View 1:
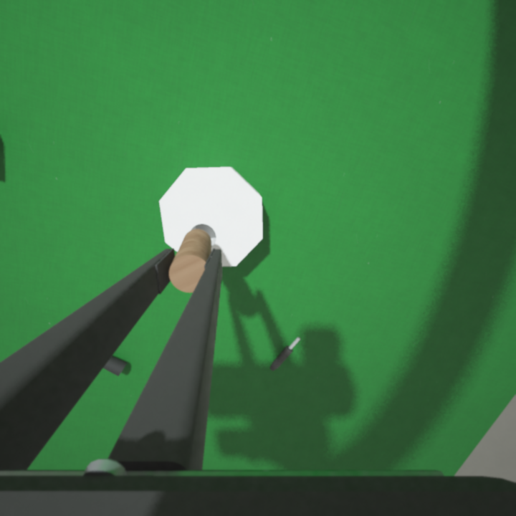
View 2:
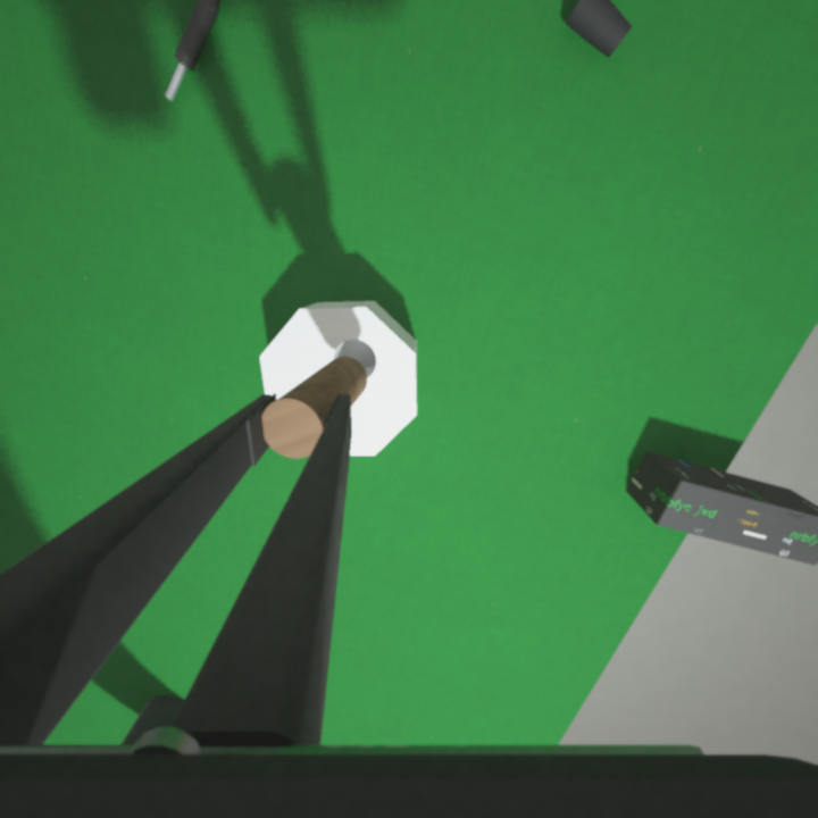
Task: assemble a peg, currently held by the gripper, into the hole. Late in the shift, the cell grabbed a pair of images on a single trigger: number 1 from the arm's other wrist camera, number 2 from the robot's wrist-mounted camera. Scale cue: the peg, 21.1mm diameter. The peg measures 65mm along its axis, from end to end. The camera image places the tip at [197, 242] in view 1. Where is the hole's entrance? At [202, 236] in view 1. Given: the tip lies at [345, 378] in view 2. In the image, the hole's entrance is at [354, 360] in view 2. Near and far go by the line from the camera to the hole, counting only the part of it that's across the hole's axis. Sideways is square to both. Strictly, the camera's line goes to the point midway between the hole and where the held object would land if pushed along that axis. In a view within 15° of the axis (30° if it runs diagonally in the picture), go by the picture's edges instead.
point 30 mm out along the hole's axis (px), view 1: [196, 246]
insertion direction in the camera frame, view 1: [-0.04, -0.32, 0.94]
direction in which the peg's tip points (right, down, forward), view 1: [-0.15, -0.31, 0.94]
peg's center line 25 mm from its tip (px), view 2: [329, 393]
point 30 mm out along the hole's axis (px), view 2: [345, 374]
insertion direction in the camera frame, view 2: [0.04, -0.33, 0.94]
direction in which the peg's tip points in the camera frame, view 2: [0.14, -0.33, 0.93]
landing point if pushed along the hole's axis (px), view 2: [354, 365]
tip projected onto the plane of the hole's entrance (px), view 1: [202, 234]
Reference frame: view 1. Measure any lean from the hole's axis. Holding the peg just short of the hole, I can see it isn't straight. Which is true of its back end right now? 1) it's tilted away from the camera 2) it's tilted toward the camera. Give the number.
2
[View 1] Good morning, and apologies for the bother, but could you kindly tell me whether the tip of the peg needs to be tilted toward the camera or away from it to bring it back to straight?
Toward
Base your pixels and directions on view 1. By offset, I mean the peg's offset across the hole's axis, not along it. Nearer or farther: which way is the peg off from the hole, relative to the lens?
Nearer
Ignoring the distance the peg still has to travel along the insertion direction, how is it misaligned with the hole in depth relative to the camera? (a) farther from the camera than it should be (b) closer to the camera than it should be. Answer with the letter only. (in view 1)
b
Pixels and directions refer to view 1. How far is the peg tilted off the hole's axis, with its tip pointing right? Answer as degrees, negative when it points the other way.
-5
